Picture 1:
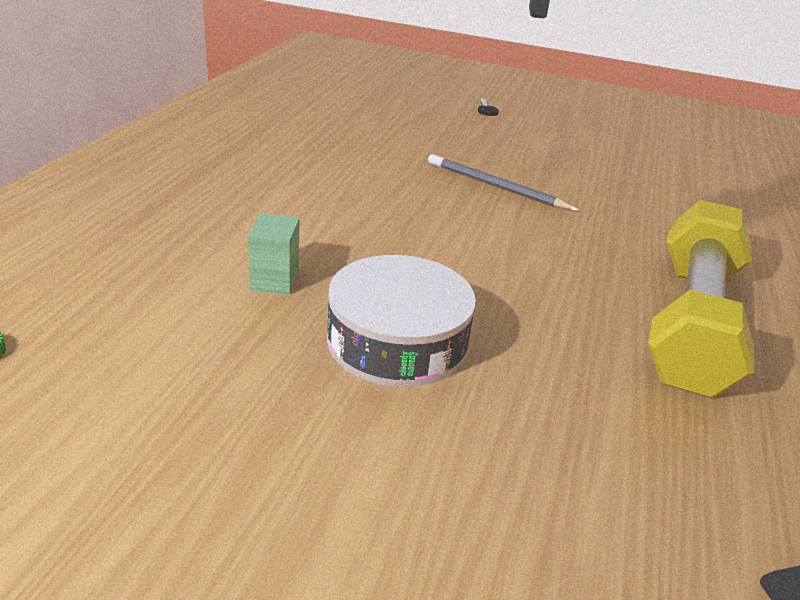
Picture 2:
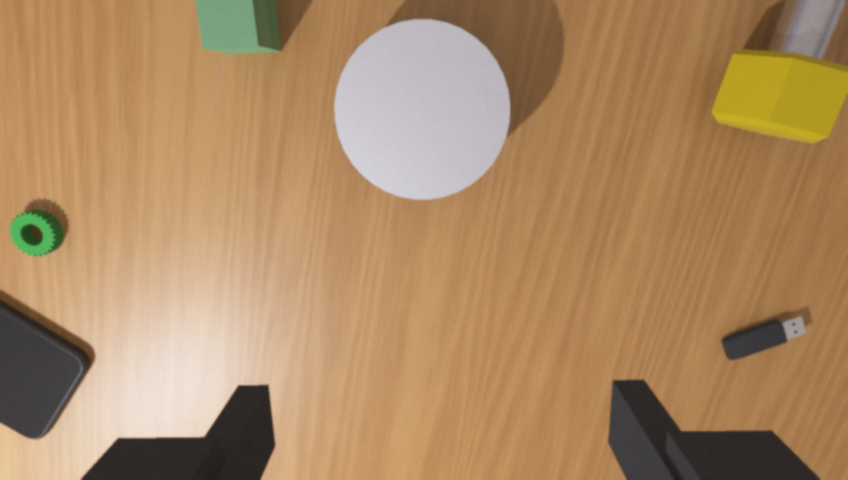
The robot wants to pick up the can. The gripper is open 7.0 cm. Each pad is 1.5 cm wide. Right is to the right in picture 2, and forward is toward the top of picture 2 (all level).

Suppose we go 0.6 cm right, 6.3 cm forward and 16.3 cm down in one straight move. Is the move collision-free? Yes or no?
Yes
